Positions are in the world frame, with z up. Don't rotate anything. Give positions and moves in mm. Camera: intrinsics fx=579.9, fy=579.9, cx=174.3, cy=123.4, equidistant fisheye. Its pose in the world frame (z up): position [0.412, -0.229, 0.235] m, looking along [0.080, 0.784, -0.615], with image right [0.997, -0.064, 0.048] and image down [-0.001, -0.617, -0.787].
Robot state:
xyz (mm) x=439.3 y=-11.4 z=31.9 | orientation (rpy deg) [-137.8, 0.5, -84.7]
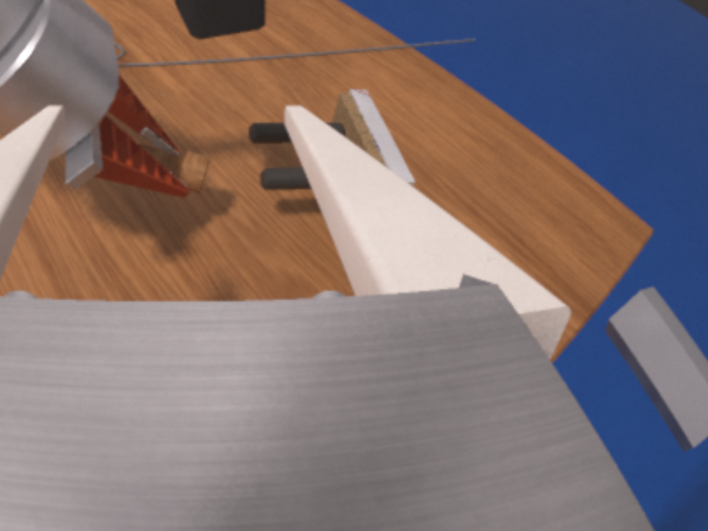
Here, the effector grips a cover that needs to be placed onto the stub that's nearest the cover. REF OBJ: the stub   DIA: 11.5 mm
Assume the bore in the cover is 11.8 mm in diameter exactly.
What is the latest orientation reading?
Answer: [-137.8, 0.5, -84.7]
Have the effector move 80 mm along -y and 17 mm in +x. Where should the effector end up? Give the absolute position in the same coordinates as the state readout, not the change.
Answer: x=456.3 y=-91.4 z=31.9
